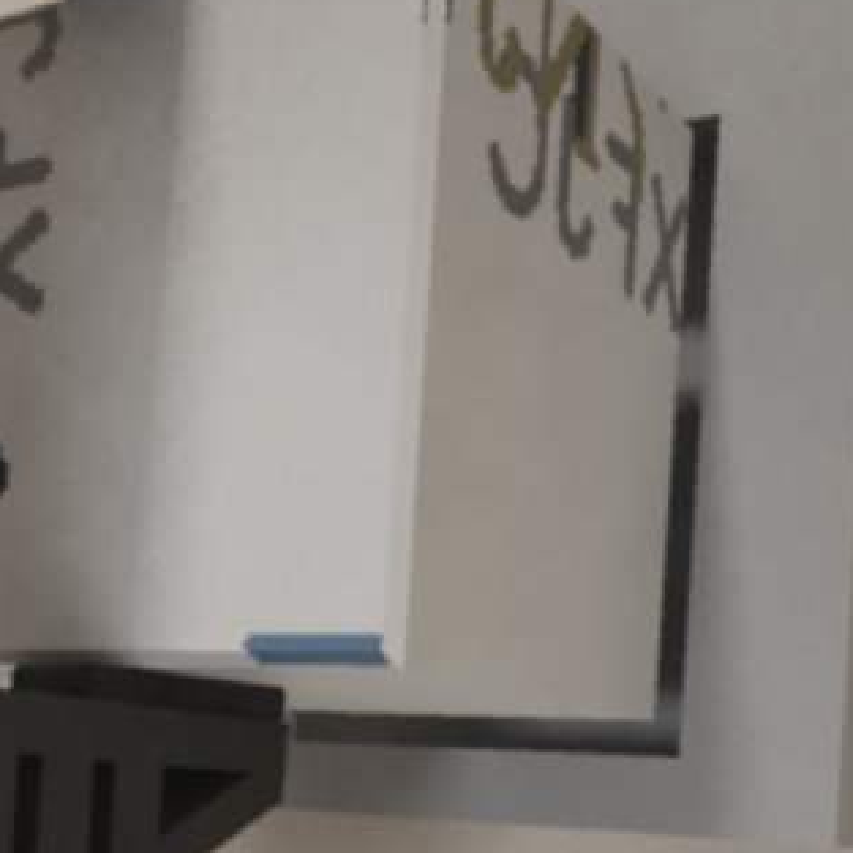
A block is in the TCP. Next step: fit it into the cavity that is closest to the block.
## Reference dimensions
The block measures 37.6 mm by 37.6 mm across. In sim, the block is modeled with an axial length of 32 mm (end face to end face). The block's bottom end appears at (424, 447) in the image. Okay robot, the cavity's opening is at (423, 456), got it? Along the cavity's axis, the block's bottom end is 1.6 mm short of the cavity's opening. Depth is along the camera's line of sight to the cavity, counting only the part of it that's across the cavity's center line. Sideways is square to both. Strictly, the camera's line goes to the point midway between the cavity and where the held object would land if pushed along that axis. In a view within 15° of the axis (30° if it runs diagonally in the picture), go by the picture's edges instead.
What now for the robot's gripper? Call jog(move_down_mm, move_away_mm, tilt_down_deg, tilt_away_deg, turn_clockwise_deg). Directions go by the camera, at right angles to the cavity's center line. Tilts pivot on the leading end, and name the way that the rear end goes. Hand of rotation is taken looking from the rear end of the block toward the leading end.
jog(0.6, 0.9, 0, 0, 0)
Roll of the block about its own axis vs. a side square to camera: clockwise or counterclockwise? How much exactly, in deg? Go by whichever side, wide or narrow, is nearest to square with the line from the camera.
Counterclockwise, 23°
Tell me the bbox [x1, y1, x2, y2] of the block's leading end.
[206, 149, 684, 708]
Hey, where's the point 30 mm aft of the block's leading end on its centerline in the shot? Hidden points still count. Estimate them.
(149, 328)
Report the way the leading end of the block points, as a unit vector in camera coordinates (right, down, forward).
[0.55, 0.03, 0.84]
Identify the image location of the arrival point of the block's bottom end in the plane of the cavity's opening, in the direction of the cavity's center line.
(436, 452)
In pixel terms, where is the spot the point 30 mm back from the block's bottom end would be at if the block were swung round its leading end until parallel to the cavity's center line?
(146, 332)
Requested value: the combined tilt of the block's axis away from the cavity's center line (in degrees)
0°
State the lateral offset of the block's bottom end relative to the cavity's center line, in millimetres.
1.1 mm
